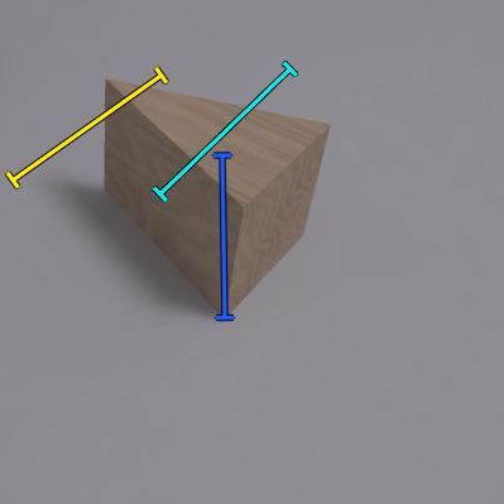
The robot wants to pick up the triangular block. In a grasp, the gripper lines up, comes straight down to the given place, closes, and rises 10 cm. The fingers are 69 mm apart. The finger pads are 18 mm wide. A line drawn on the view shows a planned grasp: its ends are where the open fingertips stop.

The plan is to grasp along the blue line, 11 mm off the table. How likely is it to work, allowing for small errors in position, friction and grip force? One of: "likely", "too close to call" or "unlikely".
likely
